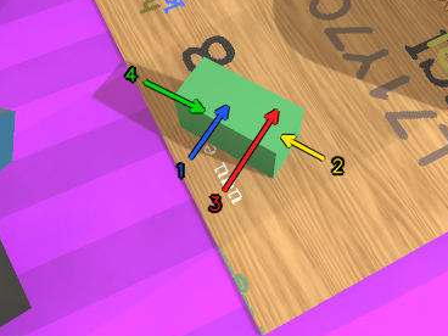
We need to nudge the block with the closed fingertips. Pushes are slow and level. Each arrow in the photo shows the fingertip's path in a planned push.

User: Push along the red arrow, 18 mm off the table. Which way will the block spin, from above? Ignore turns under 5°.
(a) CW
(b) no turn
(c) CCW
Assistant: c

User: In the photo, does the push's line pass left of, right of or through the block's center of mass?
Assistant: Right of it

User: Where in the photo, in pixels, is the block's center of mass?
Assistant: (238, 118)

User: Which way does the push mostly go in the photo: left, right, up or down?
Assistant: up

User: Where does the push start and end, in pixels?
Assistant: From (224, 189) to (276, 111)
